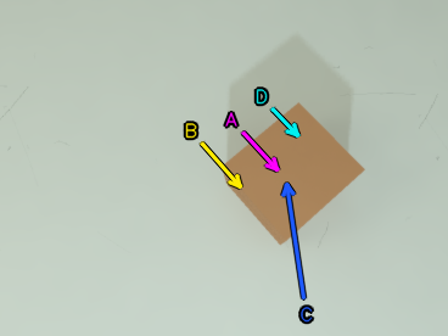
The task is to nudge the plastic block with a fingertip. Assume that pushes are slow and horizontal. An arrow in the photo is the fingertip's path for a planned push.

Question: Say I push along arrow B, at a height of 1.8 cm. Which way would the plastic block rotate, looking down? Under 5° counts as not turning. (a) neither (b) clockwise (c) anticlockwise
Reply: c
